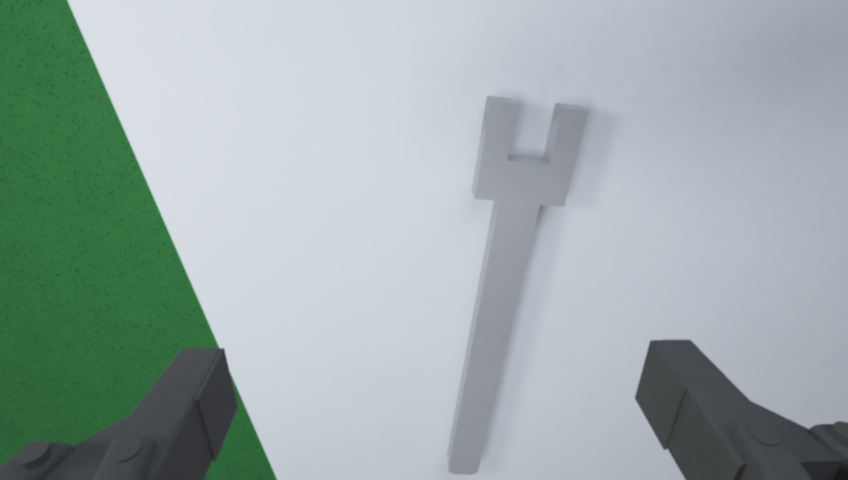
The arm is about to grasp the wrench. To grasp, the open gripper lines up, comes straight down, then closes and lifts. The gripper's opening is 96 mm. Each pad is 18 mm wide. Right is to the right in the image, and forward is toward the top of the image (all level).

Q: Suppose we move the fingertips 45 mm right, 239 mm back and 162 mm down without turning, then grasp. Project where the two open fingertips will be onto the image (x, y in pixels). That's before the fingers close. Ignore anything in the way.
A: (417, 465) and (543, 462)

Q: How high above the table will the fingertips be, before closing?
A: 7 mm

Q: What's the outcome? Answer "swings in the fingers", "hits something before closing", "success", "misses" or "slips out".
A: swings in the fingers
